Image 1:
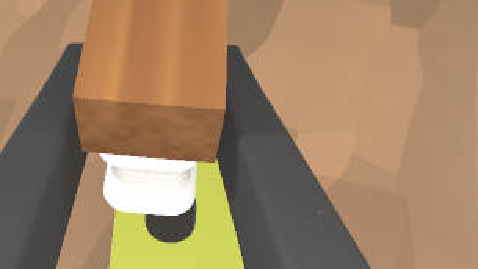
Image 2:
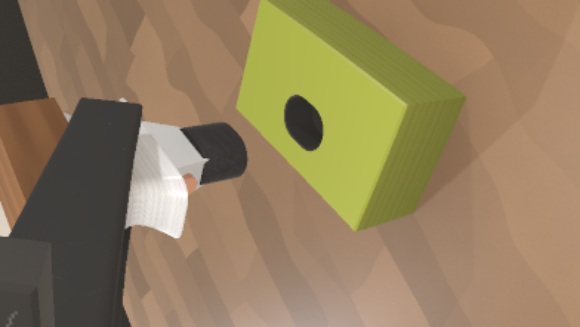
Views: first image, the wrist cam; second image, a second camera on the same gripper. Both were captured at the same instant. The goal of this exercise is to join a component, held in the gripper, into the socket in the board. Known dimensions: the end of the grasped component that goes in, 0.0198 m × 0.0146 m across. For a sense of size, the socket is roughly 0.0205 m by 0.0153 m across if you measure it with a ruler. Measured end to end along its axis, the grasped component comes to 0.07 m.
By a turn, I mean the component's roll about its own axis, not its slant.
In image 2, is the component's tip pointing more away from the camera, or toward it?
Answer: away
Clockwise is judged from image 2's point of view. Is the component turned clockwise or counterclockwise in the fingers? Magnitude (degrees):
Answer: 5 deg clockwise
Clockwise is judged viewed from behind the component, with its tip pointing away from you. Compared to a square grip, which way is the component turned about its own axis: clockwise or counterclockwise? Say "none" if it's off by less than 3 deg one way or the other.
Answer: clockwise
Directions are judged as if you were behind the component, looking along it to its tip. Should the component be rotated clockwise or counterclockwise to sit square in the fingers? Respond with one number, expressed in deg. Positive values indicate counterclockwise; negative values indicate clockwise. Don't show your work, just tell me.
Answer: 5
